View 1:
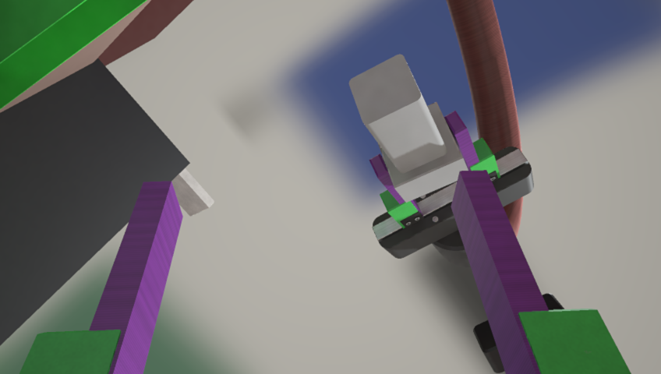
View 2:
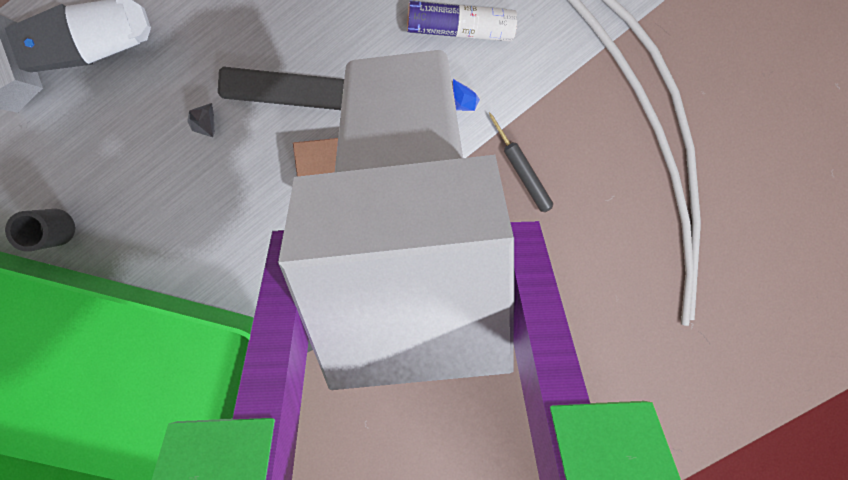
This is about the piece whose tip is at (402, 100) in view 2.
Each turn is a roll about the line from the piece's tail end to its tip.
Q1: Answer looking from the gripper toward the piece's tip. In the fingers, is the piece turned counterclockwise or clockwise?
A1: Counterclockwise
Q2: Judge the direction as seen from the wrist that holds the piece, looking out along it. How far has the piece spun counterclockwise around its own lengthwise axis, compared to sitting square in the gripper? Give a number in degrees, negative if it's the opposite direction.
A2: 6
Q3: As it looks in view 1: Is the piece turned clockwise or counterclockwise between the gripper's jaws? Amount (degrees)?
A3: 6° clockwise
